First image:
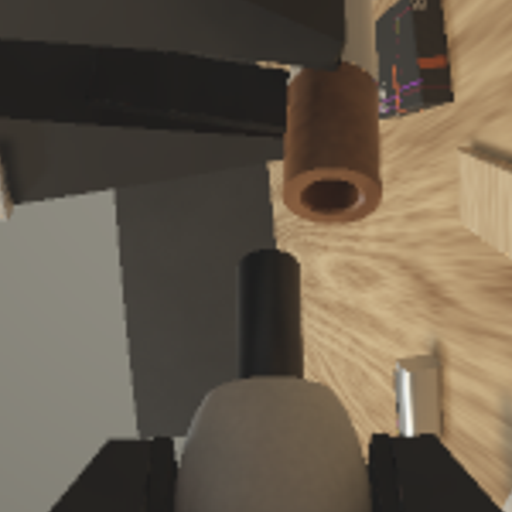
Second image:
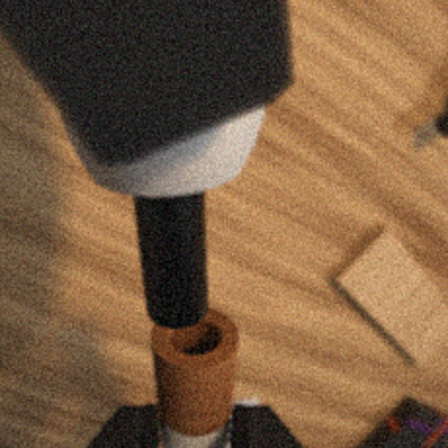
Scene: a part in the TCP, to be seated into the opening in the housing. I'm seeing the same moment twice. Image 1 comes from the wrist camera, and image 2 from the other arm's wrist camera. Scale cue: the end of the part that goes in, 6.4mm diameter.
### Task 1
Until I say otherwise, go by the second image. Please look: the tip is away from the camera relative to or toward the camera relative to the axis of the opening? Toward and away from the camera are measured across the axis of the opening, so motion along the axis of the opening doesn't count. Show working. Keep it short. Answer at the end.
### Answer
The second image: tip at (177, 309), opening at (194, 334)
The first image: tip at (268, 264), opening at (331, 197)
Let g be the gap along the axis, d the offset away from the second image's camera, and s the offset to the right in the second image
s ≈ -1.9 mm
In the second image it looks 2.6 mm out along the axis: 0.7 g + 0.72 d + 0.02 s = 2.6
In the first image it looks -6.3 mm across the axis (right is positive): 0.98 d - 0.2 s = -6.3
Solving: g = 10.8 mm, d = -6.8 mm
Answer: Toward
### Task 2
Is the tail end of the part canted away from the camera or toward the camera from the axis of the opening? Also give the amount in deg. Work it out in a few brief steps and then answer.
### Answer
If it were straight, the part would be seen about 48° from end-on
It's seen about 52° from end-on
Its tail end leans 52 - 48 = 4° away from the camera, so its tip points toward the camera
Answer: Away, 4 degrees
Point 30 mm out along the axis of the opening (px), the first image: (325, 454)
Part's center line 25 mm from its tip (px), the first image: (272, 501)
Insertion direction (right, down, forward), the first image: [0.06, -0.72, 0.69]
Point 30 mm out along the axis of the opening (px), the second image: (194, 103)
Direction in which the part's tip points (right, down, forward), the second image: [0.04, 0.92, 0.40]
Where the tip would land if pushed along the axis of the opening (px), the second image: (179, 375)
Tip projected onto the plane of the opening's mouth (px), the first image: (275, 180)
